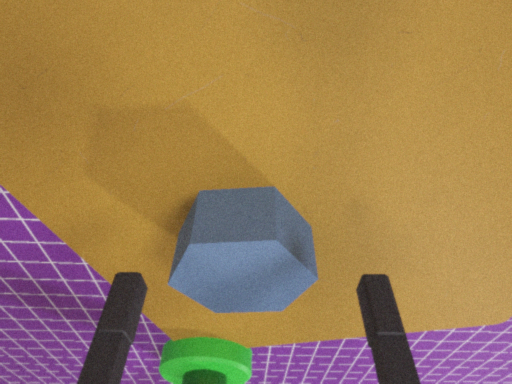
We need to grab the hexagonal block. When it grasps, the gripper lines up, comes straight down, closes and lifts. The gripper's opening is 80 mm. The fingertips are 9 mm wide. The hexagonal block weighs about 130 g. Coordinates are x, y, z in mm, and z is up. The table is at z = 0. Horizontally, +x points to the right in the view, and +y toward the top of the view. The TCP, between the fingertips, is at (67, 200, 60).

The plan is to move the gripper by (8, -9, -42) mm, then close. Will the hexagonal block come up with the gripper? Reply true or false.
false

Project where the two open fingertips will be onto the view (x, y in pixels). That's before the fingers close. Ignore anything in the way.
(187, 213) and (354, 213)

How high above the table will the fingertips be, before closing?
18 mm

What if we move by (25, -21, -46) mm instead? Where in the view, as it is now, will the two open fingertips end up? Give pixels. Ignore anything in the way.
(224, 222) and (380, 222)

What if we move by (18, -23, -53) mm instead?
(212, 214) and (362, 215)

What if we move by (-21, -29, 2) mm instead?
(111, 320) and (295, 322)

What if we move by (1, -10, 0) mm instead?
(154, 294) and (356, 295)

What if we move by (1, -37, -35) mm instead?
(180, 259) and (332, 260)
